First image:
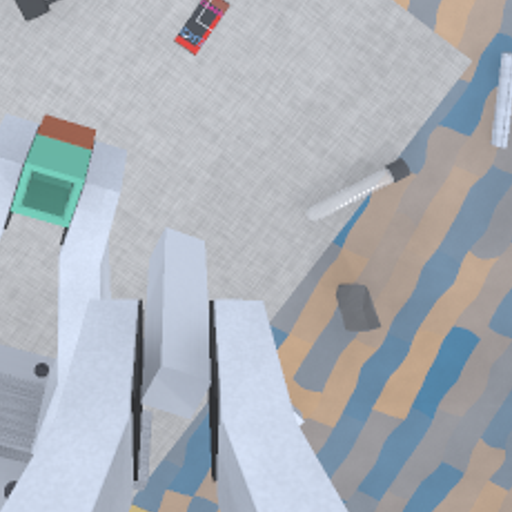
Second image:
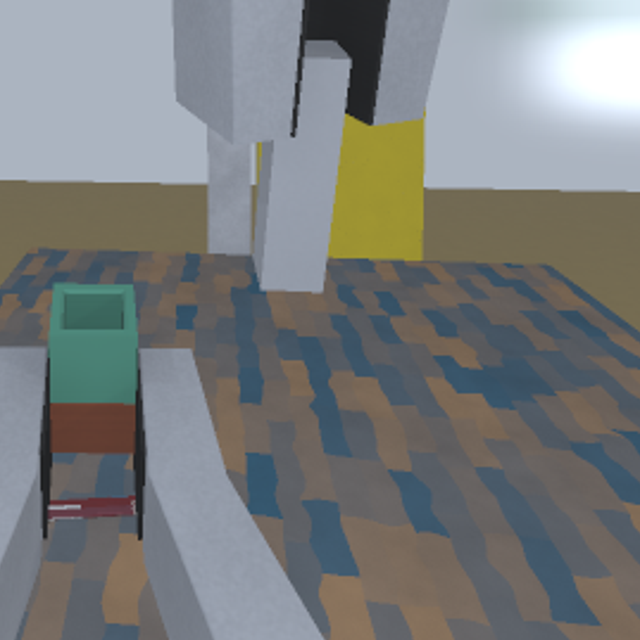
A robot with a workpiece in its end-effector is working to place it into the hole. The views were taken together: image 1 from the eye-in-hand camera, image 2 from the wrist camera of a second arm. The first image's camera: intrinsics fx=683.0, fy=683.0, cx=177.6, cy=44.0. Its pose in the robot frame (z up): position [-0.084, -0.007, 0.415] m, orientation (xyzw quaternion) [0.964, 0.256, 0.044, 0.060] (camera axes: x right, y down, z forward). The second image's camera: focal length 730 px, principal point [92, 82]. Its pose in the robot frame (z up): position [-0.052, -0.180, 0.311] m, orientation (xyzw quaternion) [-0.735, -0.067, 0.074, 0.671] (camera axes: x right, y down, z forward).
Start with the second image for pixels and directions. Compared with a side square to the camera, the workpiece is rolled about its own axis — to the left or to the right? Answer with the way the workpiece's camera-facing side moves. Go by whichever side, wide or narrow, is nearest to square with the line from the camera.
Right
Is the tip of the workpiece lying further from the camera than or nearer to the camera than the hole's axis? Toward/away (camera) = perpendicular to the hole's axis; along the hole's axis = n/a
Further
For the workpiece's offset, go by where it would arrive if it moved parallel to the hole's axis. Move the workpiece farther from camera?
No
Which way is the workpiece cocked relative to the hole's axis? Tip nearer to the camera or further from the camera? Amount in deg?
0°
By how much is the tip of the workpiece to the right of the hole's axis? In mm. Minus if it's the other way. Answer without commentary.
+30.8
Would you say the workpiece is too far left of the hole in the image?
No
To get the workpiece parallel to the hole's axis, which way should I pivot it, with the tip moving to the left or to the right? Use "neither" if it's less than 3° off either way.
neither
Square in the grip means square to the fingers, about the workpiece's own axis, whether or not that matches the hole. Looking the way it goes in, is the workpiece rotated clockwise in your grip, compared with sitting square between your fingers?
Yes
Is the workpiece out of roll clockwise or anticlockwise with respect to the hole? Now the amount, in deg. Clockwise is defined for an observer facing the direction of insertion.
4° clockwise
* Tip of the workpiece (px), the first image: [176, 250]
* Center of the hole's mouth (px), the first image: [47, 195]
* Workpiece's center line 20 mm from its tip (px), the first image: [176, 315]
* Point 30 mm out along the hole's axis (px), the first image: [18, 287]
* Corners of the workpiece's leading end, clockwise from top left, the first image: [165, 226], [204, 241], [187, 272], [149, 259]
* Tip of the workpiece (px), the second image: [286, 273]
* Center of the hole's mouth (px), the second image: [93, 308]
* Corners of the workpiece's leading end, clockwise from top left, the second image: [252, 256], [310, 258], [322, 292], [260, 289]
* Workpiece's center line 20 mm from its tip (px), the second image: [297, 161]
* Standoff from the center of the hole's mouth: 6.5 mm
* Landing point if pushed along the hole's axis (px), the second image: [282, 307]
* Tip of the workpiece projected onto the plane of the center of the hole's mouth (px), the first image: [177, 232]
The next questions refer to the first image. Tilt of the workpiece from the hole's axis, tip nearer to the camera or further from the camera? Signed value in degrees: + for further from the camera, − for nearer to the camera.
0
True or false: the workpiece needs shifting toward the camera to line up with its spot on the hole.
True
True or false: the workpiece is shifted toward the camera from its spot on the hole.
False
